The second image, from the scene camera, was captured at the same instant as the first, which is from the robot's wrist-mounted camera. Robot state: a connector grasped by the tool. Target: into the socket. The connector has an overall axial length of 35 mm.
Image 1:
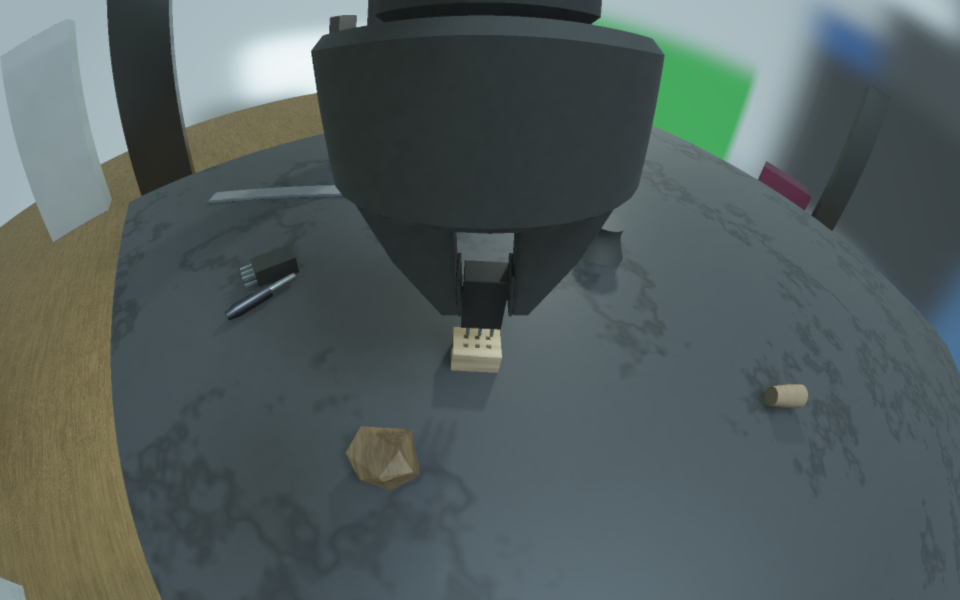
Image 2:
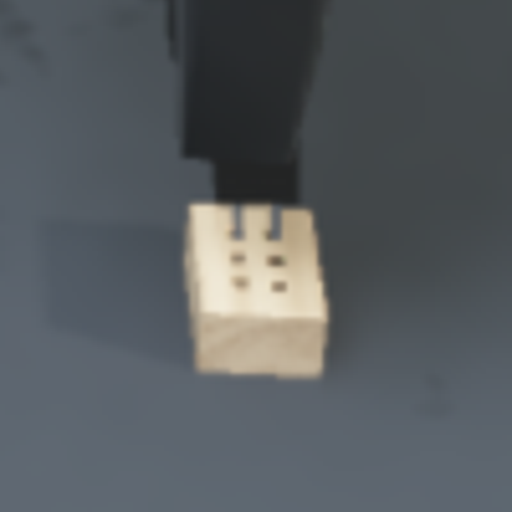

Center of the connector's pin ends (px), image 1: (479, 330)
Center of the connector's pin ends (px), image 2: (254, 213)
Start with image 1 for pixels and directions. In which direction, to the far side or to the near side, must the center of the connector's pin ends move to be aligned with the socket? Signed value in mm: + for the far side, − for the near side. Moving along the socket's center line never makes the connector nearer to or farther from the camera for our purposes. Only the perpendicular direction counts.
+1
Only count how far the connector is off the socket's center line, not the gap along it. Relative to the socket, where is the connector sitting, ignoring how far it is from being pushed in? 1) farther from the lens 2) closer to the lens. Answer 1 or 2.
2
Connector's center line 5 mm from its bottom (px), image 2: (253, 185)
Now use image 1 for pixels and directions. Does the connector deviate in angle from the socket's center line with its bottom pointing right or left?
Right
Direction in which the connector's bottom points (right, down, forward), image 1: [-0.08, 0.67, 0.74]
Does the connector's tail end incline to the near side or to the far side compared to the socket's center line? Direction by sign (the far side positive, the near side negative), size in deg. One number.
-5
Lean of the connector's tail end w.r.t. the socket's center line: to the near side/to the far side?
Near side
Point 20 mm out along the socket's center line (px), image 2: (266, 153)
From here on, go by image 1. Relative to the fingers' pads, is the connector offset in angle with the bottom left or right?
Left
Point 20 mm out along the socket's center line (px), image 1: (482, 310)
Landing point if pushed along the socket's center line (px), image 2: (250, 257)
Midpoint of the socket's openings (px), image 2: (257, 258)
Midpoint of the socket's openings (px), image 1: (477, 341)
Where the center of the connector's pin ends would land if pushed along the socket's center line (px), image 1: (476, 343)
